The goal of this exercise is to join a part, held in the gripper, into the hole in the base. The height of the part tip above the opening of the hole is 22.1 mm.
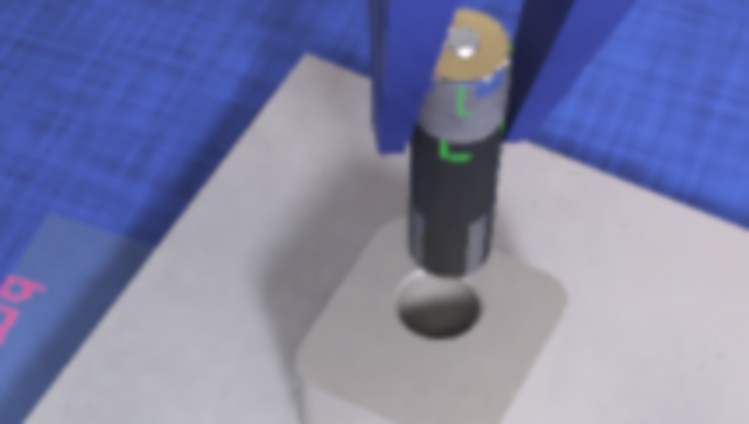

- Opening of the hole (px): (438, 303)
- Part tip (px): (449, 244)
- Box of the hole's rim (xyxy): [397, 270, 479, 336]
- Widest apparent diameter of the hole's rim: 83 px
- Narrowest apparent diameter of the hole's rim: 66 px
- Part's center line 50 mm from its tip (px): (462, 45)
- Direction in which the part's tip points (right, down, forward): [-0.02, 0.45, 0.89]
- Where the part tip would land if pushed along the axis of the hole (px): (443, 321)
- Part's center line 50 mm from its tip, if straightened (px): (466, 25)
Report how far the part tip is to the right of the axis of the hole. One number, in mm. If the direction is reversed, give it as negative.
1.1
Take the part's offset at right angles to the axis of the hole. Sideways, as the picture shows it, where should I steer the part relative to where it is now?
Further left
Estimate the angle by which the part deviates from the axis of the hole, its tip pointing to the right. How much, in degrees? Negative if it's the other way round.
0
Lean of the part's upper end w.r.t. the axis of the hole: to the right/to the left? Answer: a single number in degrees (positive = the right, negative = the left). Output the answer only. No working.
0
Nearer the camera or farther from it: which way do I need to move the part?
Farther from it.
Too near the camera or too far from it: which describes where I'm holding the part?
Too near the camera.
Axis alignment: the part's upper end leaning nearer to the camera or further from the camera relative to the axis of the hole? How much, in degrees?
Nearer, 4°
